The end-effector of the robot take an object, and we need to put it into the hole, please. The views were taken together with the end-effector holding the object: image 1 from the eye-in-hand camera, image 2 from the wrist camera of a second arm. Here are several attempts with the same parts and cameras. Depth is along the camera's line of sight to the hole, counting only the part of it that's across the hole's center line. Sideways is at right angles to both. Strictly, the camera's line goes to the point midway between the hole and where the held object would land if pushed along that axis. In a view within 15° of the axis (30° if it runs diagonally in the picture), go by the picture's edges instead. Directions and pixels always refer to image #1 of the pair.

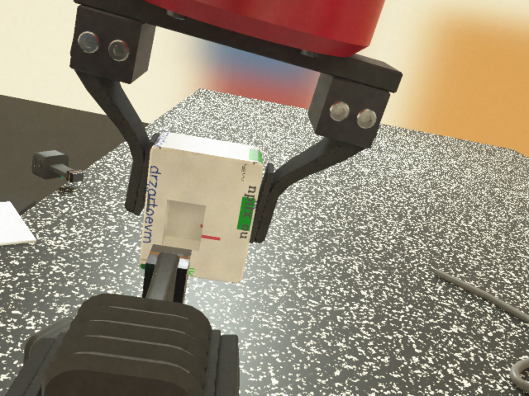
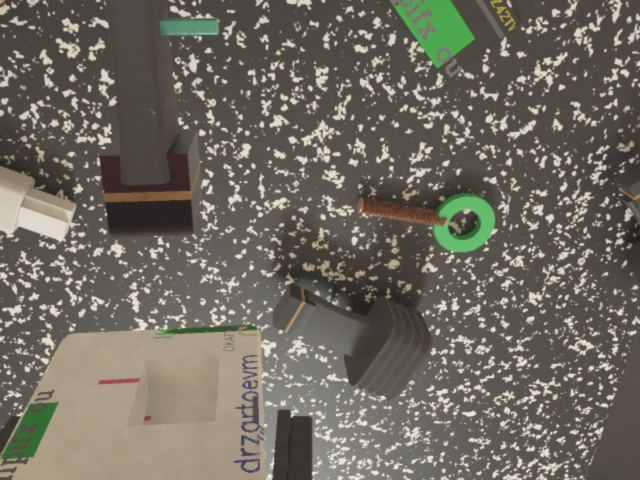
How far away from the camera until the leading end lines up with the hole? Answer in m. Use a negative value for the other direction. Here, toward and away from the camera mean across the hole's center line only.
+0.001
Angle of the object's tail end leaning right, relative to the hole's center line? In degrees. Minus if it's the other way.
0
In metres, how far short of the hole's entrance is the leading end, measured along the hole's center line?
0.027 m

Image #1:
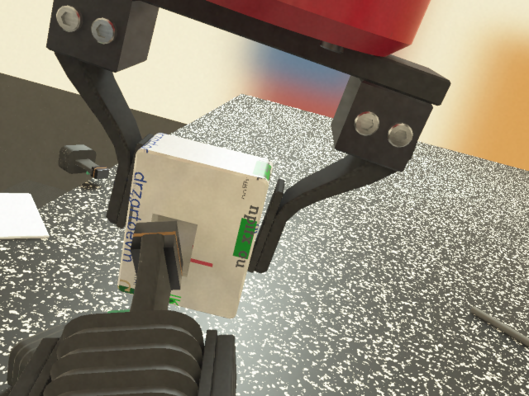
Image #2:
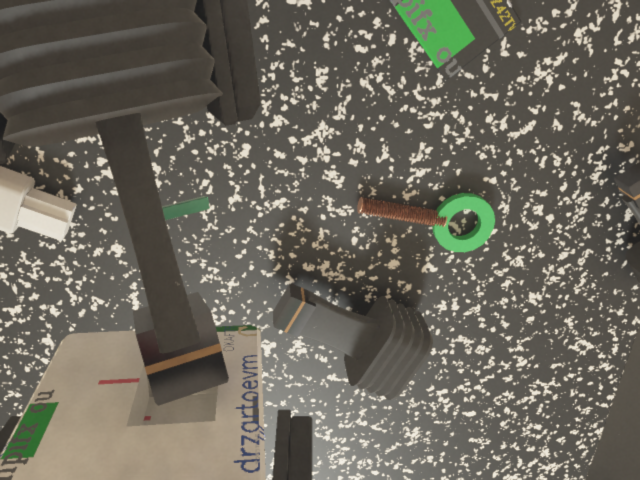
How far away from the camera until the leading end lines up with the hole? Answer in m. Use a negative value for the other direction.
+0.002
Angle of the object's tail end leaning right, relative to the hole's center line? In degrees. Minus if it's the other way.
+15
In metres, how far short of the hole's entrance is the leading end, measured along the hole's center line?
0.003 m
